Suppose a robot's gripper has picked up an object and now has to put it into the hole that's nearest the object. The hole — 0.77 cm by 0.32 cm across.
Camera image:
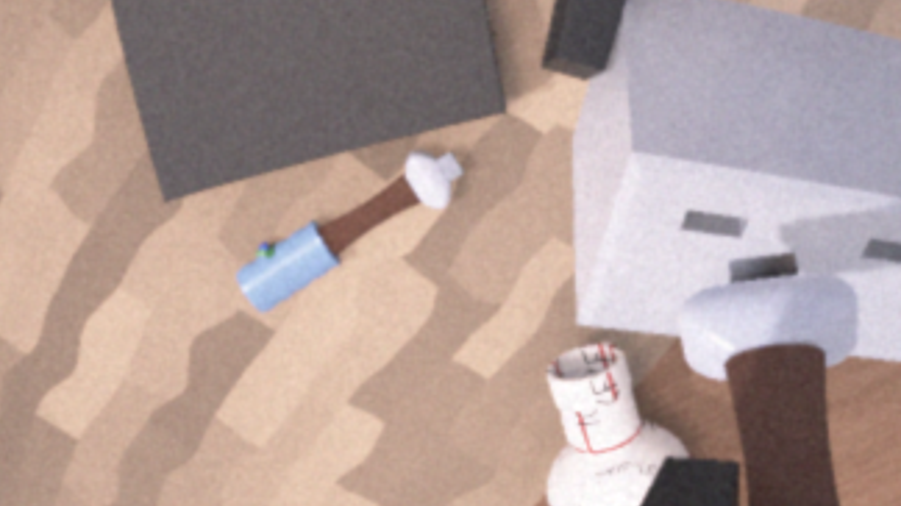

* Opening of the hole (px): [715, 225]
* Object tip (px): [762, 265]
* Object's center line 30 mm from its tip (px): [789, 472]
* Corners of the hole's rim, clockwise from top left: [688, 210], [750, 220], [741, 239], [680, 230]
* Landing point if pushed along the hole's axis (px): [753, 216]
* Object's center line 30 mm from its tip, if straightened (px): [806, 489]

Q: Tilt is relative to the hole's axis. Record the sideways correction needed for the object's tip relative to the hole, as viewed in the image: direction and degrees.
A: Left, 3°

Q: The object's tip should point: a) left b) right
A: a

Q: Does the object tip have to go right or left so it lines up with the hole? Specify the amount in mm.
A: Left, 5 mm

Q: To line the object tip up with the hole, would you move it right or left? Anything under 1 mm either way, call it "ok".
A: Left

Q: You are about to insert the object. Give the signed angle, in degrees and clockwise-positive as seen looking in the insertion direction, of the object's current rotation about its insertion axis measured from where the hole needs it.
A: -23°

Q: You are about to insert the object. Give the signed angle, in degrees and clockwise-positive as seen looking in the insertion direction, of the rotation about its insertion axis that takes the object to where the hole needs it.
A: +23°

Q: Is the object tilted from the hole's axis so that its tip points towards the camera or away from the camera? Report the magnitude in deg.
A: Away, 6 degrees

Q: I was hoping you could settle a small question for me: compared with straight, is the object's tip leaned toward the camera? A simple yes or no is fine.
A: No
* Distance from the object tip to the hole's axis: 5 mm
